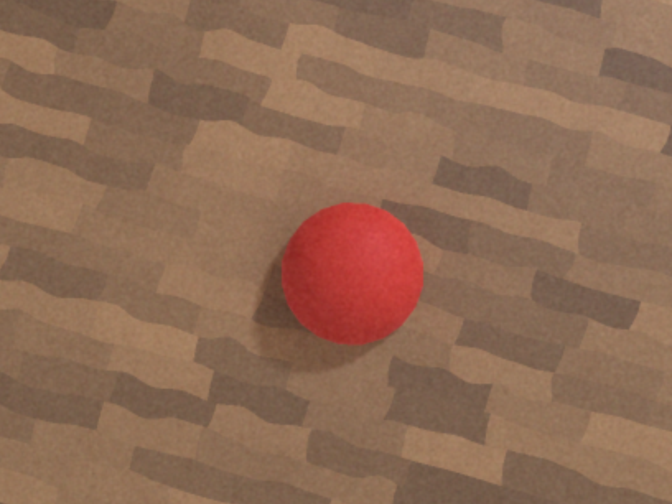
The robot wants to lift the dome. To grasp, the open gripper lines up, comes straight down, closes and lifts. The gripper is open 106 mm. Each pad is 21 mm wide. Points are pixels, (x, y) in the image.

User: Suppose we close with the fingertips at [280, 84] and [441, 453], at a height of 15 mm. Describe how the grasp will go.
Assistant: It slips out of the fingers as they lift.
